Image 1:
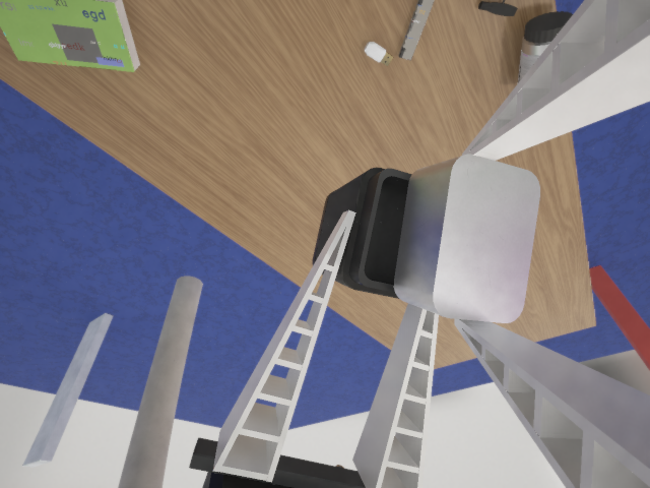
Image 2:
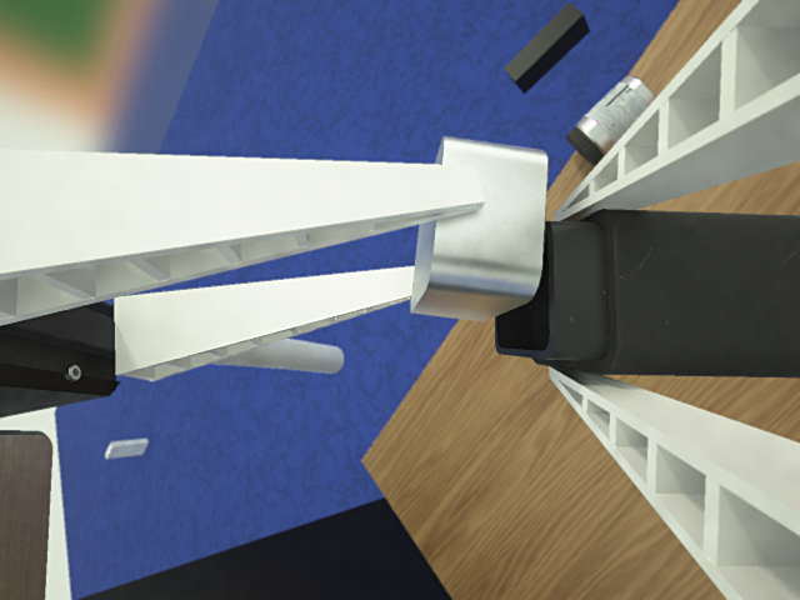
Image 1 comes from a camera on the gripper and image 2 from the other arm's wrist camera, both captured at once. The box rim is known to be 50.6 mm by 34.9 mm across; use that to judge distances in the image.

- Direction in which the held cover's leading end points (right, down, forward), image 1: [-0.31, -0.04, 0.95]
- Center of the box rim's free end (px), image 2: [518, 298]
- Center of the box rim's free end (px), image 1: [406, 233]
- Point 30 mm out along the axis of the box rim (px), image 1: [448, 231]
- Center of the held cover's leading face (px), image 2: [507, 249]

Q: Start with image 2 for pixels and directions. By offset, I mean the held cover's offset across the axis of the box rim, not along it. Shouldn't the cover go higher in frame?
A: No

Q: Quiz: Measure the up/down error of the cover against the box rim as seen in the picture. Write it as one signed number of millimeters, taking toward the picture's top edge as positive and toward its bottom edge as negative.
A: +14.6 mm

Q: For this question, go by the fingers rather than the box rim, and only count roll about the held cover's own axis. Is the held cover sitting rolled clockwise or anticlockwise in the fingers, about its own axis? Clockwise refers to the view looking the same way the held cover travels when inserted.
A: Clockwise
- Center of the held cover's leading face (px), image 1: [441, 239]
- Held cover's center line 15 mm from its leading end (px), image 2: [459, 243]
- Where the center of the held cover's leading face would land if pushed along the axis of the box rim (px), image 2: [516, 249]
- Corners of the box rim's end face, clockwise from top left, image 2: [494, 258], [552, 215], [555, 360], [494, 353]
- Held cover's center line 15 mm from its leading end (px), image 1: [467, 240]
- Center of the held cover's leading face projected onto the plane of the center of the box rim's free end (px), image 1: [438, 239]

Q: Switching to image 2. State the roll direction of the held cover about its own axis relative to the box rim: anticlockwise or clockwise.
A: Anticlockwise

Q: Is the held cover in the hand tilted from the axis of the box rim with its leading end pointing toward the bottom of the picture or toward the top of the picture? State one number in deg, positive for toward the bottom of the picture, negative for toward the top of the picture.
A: 6

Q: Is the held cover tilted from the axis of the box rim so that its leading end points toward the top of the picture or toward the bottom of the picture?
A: Down

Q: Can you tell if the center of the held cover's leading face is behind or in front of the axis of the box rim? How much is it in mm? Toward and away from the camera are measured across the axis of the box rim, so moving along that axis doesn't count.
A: 3.5 mm behind
